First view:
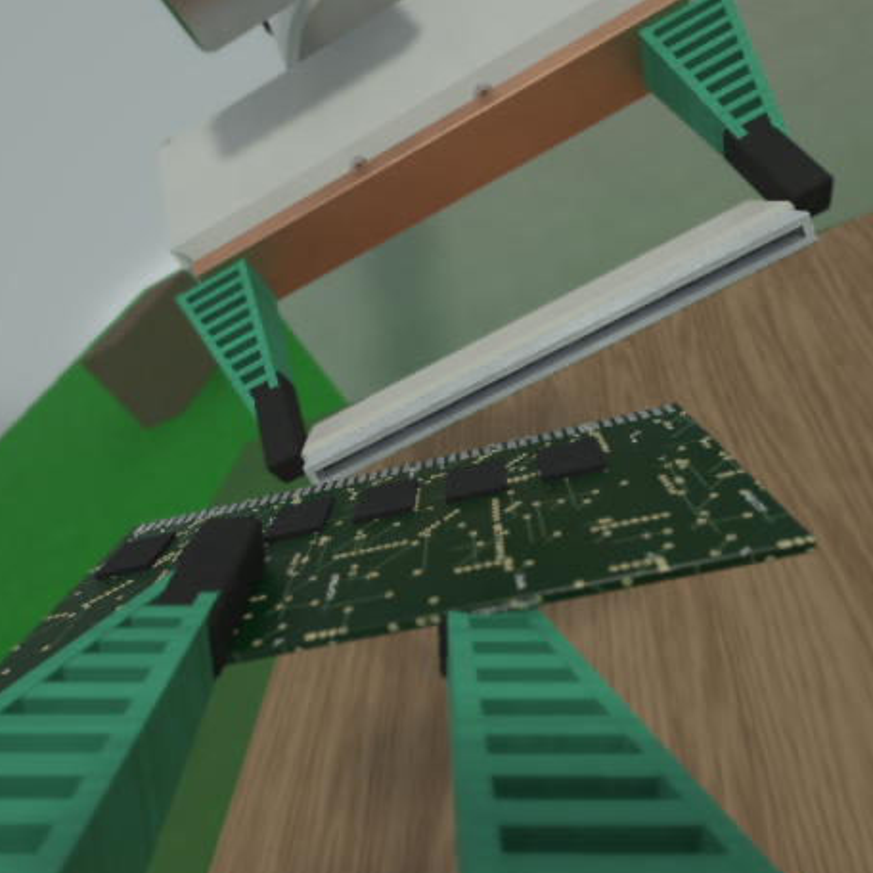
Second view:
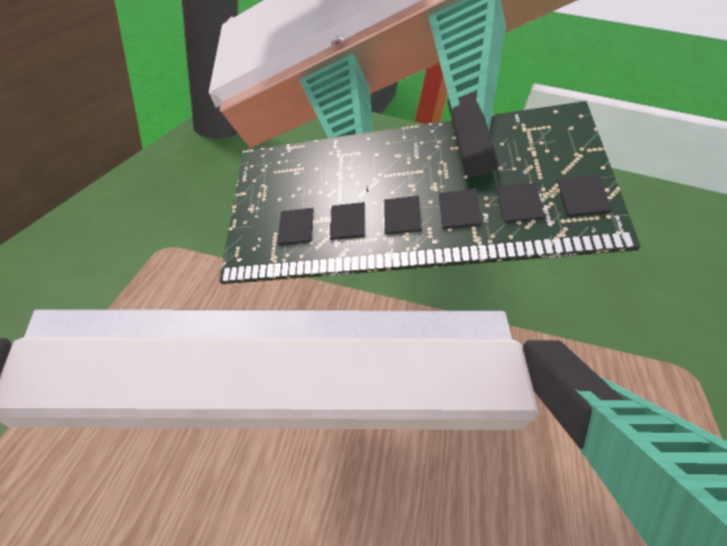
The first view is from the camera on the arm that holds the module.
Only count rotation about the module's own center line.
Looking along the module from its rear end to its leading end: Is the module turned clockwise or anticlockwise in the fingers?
Anticlockwise
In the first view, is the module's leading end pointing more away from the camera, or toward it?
Away
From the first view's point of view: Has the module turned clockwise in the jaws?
No
